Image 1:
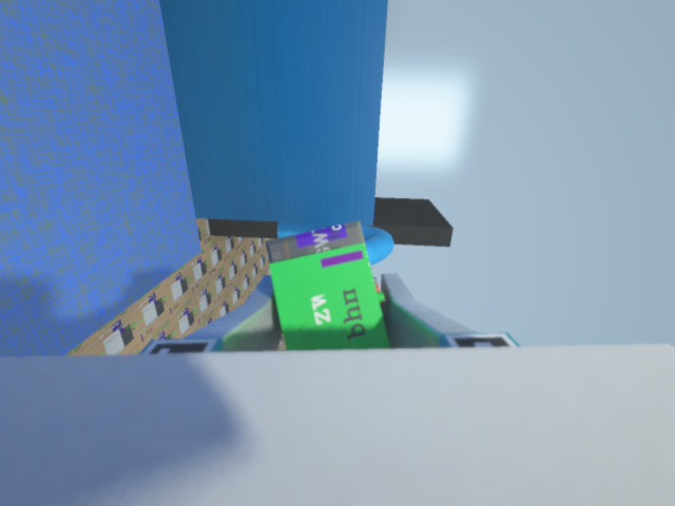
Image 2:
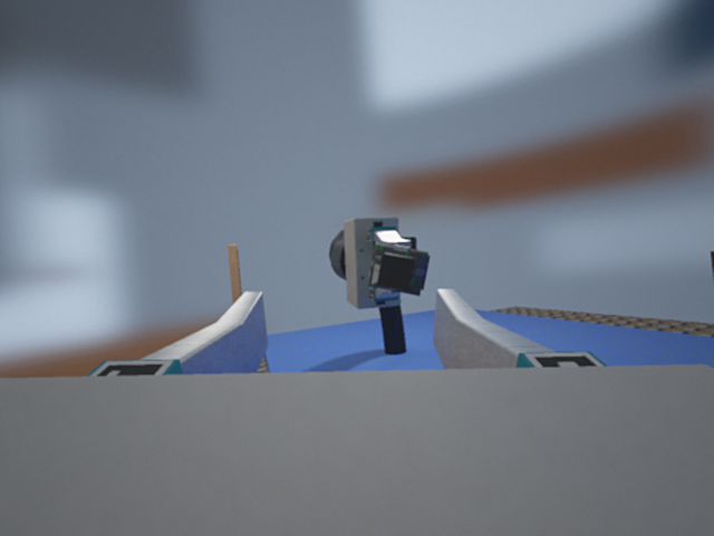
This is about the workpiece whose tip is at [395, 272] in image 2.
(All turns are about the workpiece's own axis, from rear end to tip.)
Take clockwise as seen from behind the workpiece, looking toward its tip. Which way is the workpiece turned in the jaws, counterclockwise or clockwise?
Counterclockwise

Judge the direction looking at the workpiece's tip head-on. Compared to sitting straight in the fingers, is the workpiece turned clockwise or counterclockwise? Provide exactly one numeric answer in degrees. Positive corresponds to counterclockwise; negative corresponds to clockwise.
-12.0
